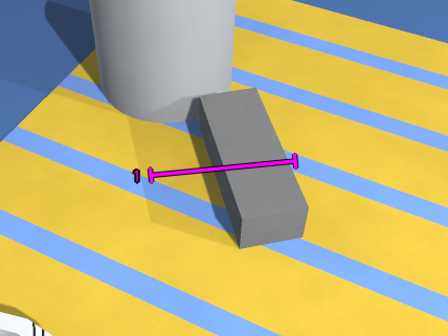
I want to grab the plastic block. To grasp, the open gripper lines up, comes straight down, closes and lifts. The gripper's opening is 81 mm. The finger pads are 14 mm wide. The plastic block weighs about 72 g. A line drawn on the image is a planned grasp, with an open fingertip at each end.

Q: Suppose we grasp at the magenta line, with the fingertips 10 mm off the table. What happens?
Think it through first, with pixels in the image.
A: Open fingertips: (150, 175) and (295, 161)
Way in: clear.
The fingers overlap it by 14 mm from their tips.
Width at the pads: 33 mm
Once gripped, the pads press on it head-on.
Weight: about 72 g
Center of mass: (248, 163), 1 mm horizontally from the middle of where it's gripped
The pads can hold that.
Answer: It's held firmly, and lifts cleanly.
